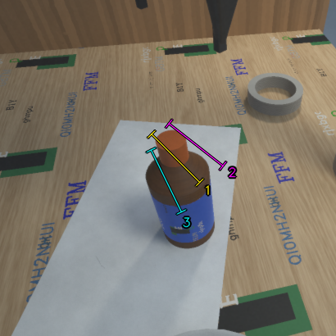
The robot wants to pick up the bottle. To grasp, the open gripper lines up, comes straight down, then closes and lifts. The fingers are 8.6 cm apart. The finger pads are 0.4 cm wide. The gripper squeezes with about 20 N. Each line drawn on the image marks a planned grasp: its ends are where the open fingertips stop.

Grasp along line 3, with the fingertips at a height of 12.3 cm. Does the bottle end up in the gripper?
No.
